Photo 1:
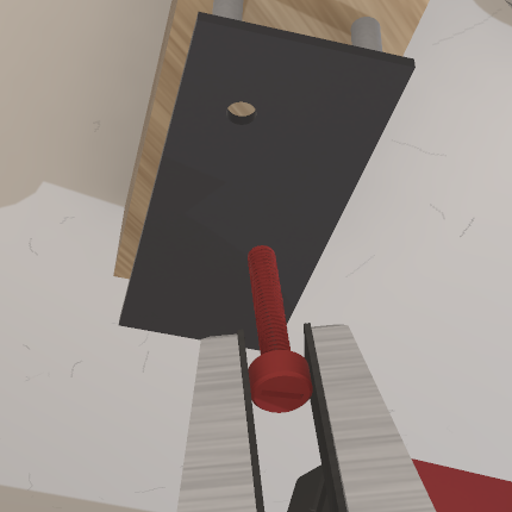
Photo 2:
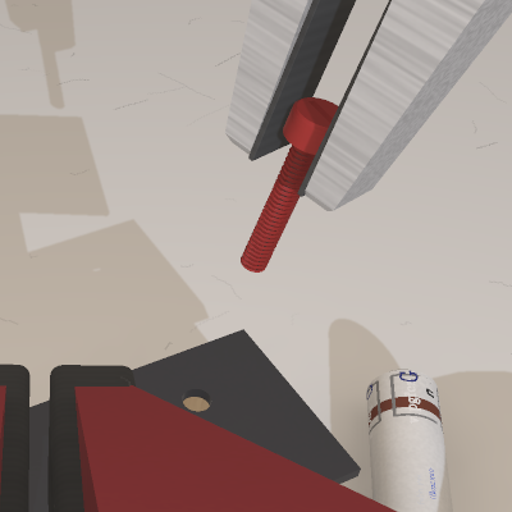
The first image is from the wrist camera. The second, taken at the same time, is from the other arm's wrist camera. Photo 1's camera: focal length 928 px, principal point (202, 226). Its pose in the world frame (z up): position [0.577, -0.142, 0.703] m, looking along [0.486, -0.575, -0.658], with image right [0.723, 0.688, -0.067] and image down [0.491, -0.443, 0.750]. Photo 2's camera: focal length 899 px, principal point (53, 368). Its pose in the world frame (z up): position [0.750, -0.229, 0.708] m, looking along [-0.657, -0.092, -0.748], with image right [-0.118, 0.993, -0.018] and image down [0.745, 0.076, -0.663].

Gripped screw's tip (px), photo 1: (261, 255)
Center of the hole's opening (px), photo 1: (241, 113)
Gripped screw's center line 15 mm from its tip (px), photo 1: (272, 331)
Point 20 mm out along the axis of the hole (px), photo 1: (236, 200)
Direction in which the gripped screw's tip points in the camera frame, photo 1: [-0.05, -0.63, 0.77]
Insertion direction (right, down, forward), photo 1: [0.07, -0.75, 0.66]
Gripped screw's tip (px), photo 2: (252, 264)
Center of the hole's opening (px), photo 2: (196, 400)
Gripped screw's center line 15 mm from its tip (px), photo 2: (291, 181)
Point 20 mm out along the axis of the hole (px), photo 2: (209, 319)
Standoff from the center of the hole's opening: 33 mm
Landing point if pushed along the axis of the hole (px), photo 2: (224, 406)
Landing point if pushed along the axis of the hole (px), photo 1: (266, 101)

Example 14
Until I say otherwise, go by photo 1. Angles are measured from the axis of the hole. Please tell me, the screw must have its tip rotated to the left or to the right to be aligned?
To the right.

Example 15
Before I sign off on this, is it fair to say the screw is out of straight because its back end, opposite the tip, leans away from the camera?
No

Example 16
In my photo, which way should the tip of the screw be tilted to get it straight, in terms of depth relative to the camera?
Toward the camera

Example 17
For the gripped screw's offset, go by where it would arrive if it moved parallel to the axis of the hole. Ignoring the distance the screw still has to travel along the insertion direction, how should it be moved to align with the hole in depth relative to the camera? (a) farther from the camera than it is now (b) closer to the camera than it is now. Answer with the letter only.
a

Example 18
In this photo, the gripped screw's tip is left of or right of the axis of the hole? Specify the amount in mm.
4 mm right

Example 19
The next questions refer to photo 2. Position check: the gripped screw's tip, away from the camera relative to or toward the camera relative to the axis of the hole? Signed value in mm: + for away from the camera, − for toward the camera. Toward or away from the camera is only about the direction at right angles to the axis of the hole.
0

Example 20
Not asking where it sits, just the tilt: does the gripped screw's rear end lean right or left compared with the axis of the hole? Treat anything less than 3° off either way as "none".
Right
